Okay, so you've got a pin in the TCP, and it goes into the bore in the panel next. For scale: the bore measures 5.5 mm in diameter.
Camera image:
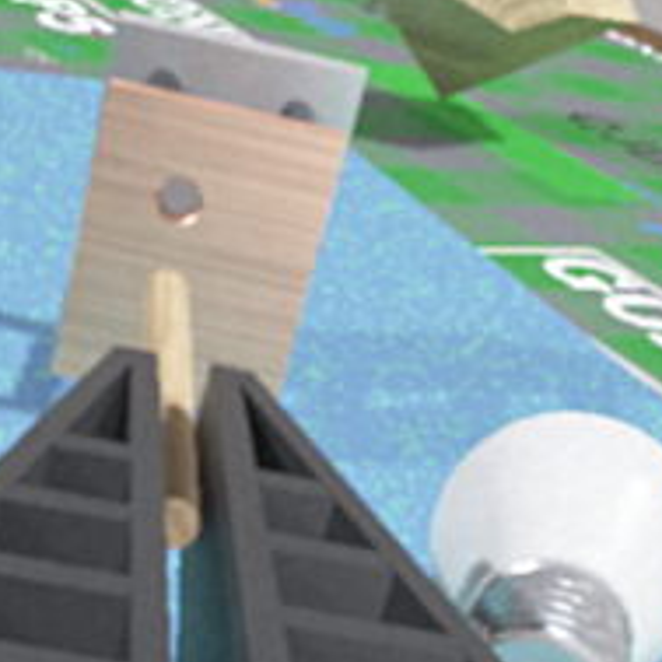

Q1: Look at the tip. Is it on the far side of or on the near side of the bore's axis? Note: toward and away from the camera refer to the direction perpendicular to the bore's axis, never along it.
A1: far side
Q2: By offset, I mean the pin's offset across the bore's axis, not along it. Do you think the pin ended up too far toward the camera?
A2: No
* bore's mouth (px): [178, 200]
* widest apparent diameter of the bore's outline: 43 px
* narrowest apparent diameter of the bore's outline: 41 px
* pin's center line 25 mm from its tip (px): [167, 381]
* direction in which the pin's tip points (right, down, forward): [-0.01, -0.42, 0.91]
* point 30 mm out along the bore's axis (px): [156, 283]
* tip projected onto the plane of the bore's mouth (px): [185, 213]
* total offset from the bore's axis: 1.9 mm
